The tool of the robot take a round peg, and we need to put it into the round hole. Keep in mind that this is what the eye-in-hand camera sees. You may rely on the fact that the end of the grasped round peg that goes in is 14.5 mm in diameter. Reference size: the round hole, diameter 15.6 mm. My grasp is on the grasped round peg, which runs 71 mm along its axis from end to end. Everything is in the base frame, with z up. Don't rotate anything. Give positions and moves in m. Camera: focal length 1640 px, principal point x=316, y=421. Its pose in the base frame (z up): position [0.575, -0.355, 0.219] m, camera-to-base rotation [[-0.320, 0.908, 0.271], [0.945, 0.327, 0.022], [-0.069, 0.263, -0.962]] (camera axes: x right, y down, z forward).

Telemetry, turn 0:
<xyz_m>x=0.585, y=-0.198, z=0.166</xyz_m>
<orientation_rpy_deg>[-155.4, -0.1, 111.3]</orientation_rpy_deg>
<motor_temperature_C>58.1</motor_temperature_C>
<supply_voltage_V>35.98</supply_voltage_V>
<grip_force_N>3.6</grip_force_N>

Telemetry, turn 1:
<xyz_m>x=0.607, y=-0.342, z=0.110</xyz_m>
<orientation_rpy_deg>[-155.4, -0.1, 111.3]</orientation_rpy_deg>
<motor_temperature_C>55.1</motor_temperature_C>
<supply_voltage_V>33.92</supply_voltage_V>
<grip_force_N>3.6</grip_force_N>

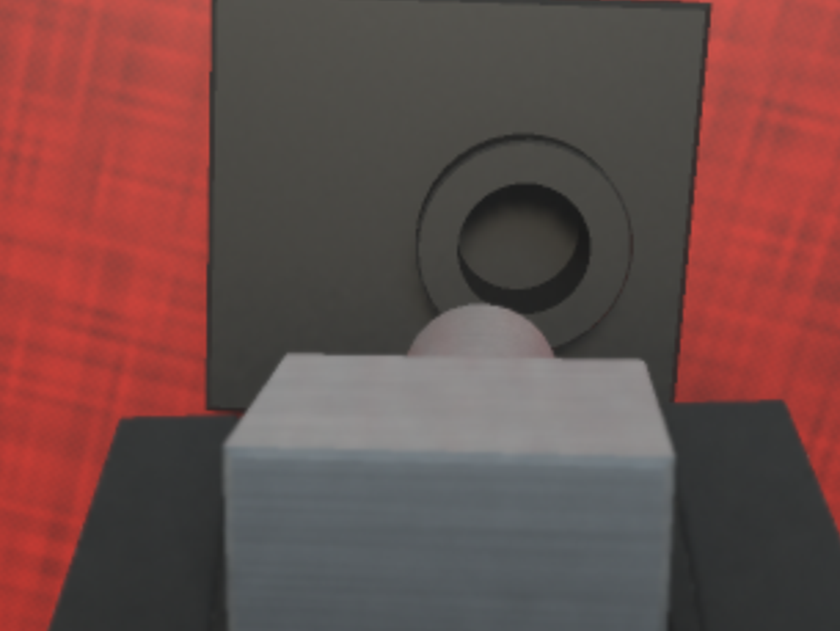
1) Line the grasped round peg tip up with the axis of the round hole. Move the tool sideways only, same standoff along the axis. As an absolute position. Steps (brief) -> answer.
Now at x=0.607, y=-0.342, z=0.110
Move by x=-0.007, y=0.004, z=0.000
x: 0.607 - 0.007 = 0.600
y: -0.342 + 0.004 = -0.338
z: 0.110 + 0.000 = 0.110
Answer: x=0.600, y=-0.338, z=0.110
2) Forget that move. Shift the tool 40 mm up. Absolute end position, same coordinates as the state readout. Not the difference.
x=0.607, y=-0.342, z=0.150
